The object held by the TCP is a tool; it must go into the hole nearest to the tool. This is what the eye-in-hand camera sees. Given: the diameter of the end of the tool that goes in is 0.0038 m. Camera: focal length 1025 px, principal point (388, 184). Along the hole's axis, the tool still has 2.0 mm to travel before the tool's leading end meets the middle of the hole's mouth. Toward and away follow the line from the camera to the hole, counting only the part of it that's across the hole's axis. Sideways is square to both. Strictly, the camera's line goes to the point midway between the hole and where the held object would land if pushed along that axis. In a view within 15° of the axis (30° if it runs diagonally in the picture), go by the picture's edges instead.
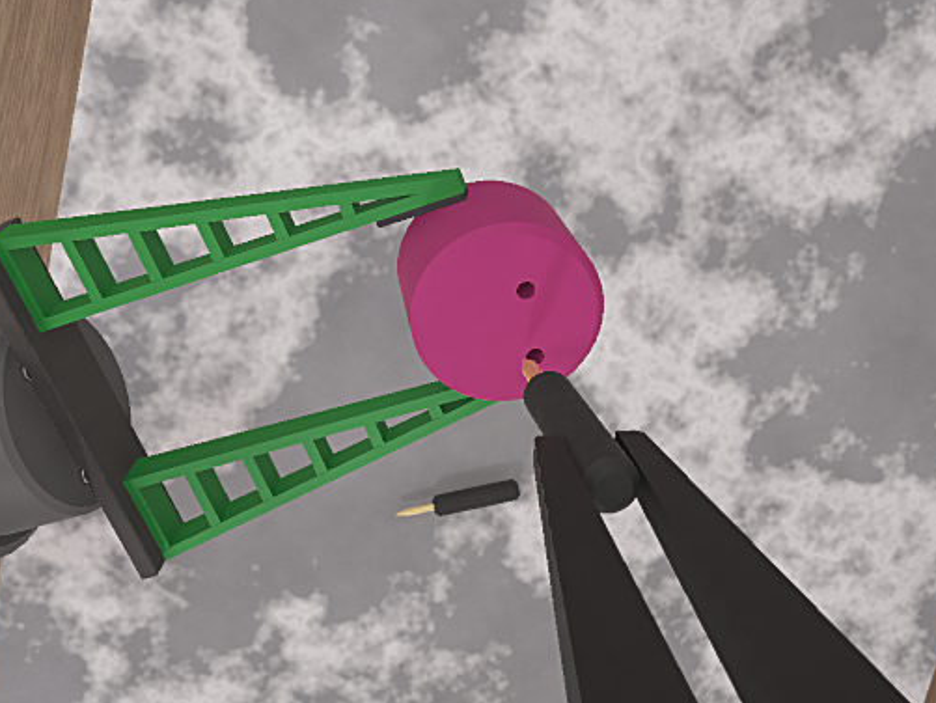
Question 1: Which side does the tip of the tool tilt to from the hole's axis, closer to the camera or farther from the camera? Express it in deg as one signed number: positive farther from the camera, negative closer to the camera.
6.8

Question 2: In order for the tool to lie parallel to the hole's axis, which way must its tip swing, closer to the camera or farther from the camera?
closer

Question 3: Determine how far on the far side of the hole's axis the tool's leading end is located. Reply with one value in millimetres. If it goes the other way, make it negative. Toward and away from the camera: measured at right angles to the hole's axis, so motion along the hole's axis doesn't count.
-1.8

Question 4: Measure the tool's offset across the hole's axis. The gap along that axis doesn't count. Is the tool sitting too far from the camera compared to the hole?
No

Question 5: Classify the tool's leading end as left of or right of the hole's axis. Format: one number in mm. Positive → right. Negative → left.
-2.6

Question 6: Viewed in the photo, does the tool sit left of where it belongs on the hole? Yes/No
Yes

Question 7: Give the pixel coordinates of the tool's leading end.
(523, 359)

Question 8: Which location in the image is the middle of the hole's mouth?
(535, 356)

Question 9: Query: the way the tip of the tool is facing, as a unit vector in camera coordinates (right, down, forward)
[-0.11, -0.18, 0.98]

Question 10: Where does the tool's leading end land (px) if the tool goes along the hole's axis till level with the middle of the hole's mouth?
(521, 355)

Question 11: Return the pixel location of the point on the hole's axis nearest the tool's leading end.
(537, 361)
